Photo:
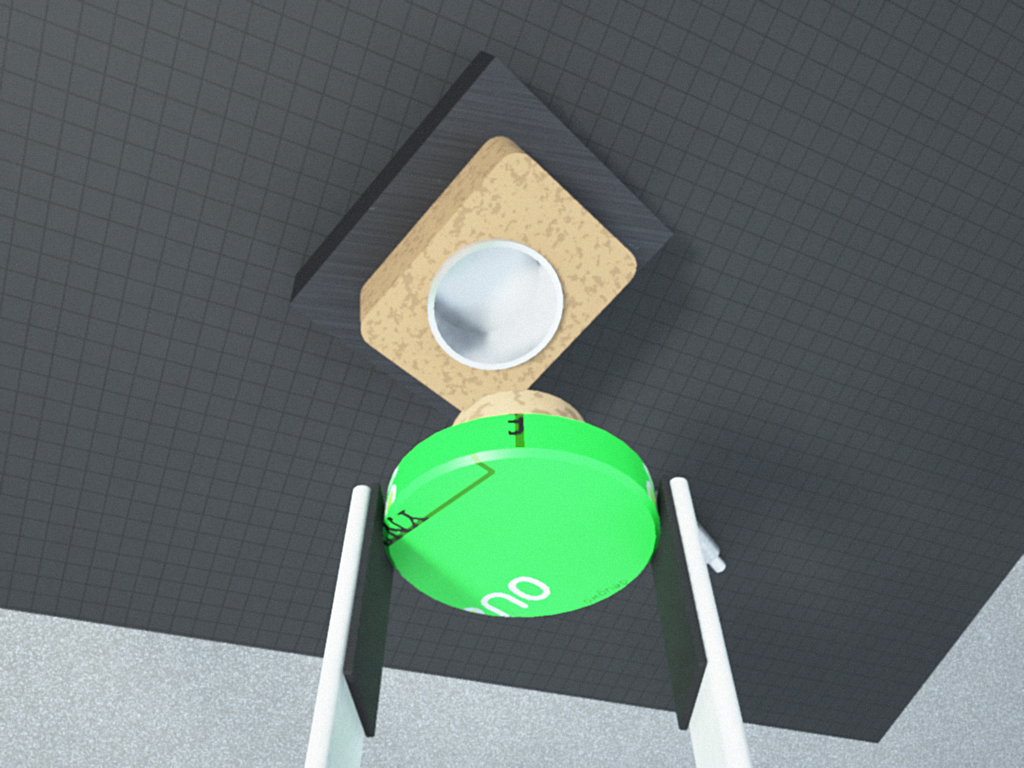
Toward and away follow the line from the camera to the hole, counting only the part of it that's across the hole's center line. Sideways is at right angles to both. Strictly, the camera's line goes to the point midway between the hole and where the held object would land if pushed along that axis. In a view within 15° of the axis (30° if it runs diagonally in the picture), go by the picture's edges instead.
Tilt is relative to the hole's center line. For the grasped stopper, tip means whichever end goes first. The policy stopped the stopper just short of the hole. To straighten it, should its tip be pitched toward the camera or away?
Its tip should be pitched away from the camera.
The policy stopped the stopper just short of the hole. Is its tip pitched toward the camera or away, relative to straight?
Its tip is pitched toward the camera.
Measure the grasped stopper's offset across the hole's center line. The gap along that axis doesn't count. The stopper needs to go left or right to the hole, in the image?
Right
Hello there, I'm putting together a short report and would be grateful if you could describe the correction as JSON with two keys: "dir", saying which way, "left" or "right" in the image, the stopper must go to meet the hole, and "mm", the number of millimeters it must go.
{"dir": "right", "mm": 6.4}
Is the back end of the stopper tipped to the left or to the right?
left
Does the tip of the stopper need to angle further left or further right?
Further left
